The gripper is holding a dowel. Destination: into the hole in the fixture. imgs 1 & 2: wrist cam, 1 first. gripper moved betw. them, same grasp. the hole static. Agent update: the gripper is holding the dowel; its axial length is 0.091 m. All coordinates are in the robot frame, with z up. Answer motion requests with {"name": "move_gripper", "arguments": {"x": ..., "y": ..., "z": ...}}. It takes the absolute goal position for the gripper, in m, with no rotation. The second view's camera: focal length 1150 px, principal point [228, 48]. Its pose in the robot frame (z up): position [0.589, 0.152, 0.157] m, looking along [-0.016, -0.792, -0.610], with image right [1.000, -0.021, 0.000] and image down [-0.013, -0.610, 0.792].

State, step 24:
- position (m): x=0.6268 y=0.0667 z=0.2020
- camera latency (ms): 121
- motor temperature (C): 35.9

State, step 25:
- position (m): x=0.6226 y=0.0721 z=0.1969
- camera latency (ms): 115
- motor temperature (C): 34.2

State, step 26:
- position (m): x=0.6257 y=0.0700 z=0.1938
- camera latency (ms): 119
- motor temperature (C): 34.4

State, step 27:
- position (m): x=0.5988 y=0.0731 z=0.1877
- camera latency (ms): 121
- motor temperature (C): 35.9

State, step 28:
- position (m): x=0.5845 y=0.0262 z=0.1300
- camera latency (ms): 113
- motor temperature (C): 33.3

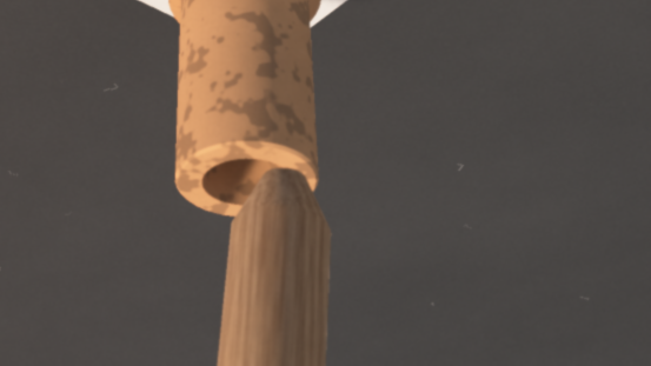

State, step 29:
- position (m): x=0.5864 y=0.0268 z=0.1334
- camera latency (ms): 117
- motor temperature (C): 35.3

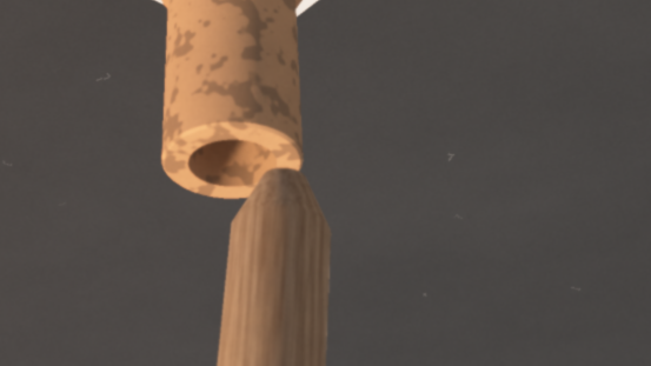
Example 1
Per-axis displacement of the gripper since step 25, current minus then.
x=-0.0362 y=-0.0453 z=-0.0635

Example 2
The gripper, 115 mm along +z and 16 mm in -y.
{"name": "move_gripper", "arguments": {"x": 0.5864, "y": 0.0108, "z": 0.2484}}
